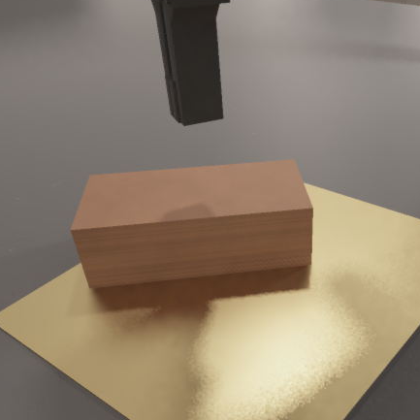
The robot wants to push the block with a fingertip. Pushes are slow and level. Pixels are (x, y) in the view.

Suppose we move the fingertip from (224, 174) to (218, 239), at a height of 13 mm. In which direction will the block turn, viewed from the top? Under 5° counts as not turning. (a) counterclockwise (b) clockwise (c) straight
b

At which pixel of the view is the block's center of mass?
(199, 219)
